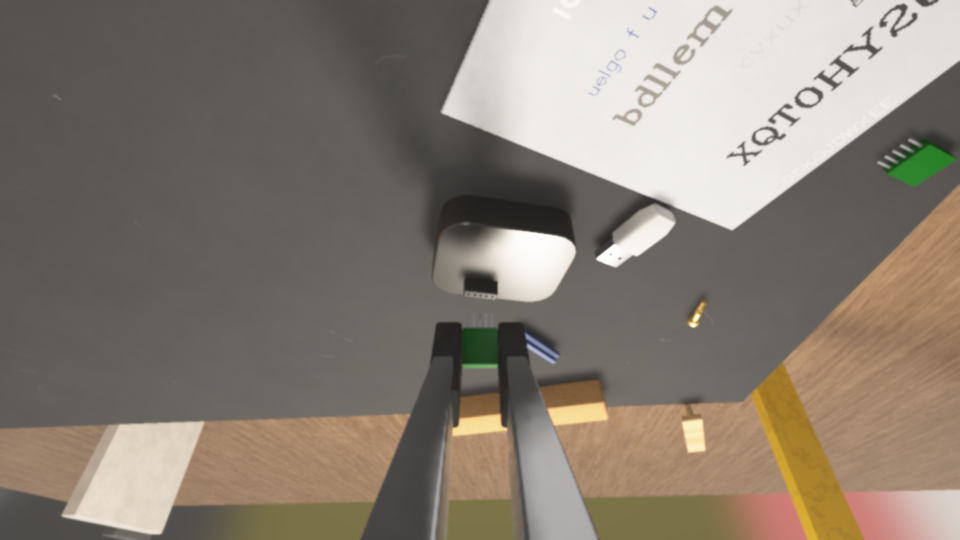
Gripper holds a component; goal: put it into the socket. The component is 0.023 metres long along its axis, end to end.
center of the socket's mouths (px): [480, 295]
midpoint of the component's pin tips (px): [479, 314]
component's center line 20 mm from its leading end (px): [479, 358]
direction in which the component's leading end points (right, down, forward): [0.00, -0.79, 0.61]
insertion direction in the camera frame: [0.00, -0.79, 0.61]
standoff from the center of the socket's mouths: 10 mm
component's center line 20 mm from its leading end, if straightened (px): [479, 358]
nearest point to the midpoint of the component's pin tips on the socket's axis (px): [480, 315]
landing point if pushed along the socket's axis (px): [479, 293]

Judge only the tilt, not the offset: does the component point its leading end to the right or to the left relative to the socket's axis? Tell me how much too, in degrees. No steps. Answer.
0°

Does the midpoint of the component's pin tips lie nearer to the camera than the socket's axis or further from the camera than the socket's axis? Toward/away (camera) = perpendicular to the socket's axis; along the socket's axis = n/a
nearer

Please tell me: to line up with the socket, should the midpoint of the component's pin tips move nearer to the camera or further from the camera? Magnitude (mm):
further, 1 mm

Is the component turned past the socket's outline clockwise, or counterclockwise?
counterclockwise
